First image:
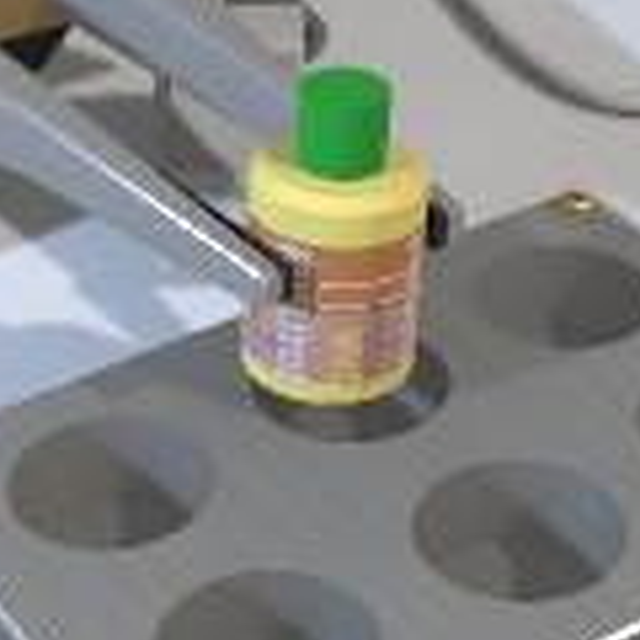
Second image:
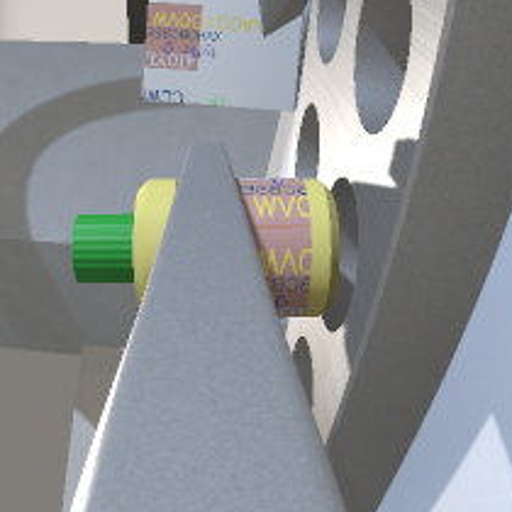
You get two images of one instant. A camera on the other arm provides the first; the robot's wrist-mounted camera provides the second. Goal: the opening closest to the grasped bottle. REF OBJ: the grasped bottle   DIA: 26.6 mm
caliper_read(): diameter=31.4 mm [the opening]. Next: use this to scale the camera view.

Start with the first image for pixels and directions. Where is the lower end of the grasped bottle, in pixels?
(326, 365)
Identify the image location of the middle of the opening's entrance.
(350, 381)
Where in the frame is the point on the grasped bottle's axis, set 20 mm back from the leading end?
(334, 254)
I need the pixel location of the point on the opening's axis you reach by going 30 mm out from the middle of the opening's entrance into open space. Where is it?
(350, 218)
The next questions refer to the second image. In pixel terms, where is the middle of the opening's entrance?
(335, 254)
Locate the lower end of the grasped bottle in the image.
(327, 247)
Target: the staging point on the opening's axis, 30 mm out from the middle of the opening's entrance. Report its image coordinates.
(186, 244)
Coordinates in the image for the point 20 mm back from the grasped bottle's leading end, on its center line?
(224, 248)
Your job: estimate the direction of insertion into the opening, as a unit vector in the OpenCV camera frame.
[1.00, 0.07, 0.02]
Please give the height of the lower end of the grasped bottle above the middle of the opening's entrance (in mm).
2.8
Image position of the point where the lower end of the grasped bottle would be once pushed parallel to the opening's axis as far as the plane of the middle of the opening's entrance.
(340, 248)
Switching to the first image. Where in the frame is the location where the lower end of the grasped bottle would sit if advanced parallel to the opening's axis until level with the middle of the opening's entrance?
(326, 380)
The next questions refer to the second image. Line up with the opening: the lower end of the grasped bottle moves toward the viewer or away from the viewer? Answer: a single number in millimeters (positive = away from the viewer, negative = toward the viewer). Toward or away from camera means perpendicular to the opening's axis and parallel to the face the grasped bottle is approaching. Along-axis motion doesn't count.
3.6
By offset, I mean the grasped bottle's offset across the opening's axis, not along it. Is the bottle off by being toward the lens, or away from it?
Toward the lens, 3.6 mm.
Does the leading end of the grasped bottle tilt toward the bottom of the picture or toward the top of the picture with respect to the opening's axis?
up
